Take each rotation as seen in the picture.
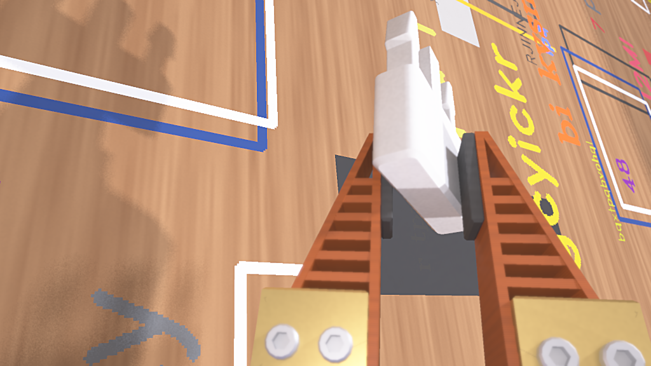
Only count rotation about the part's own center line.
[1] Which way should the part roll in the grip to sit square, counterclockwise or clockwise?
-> clockwise

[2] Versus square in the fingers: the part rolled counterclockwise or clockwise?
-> counterclockwise
